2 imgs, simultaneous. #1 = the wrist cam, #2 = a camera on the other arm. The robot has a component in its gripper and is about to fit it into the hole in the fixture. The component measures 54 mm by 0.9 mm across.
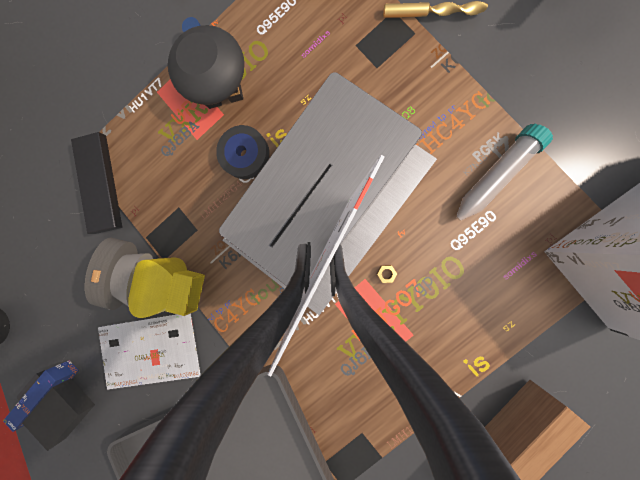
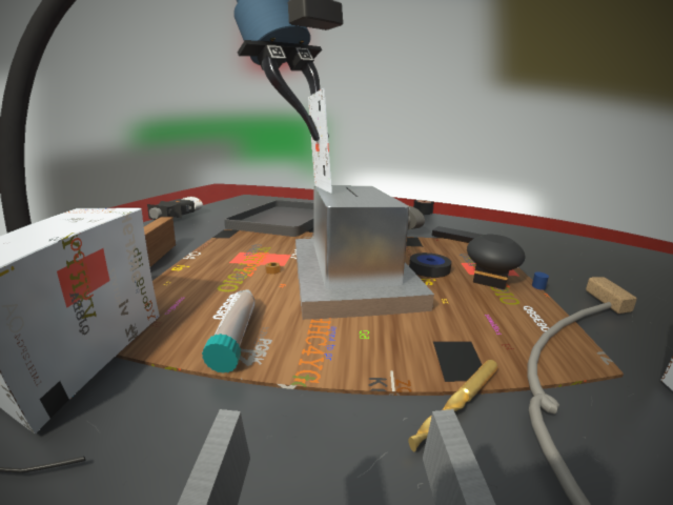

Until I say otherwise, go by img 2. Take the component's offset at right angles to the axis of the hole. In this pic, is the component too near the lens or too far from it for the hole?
Too far
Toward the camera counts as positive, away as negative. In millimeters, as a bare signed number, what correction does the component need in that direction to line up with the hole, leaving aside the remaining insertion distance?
5
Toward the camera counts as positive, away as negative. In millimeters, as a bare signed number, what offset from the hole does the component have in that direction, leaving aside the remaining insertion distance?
-5
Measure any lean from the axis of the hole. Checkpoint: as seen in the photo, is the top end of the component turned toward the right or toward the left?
left
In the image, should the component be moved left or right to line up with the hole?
Right
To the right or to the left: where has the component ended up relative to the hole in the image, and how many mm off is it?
To the left, 25 mm
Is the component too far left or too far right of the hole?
left
